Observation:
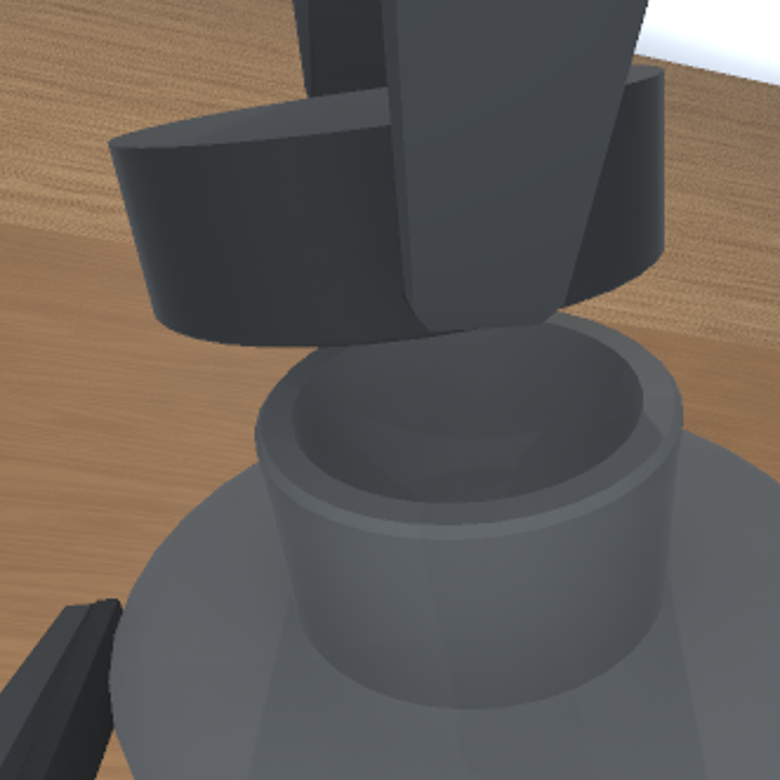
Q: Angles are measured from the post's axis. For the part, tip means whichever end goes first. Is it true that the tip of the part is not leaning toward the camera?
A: No
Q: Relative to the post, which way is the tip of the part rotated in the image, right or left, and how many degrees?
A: Right, 2 degrees
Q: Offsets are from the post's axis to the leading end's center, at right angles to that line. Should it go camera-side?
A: Yes.
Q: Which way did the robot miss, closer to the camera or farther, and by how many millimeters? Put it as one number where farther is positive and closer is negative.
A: +4.6 mm
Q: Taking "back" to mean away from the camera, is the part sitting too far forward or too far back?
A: too far back
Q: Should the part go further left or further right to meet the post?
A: right
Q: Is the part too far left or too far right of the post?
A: left
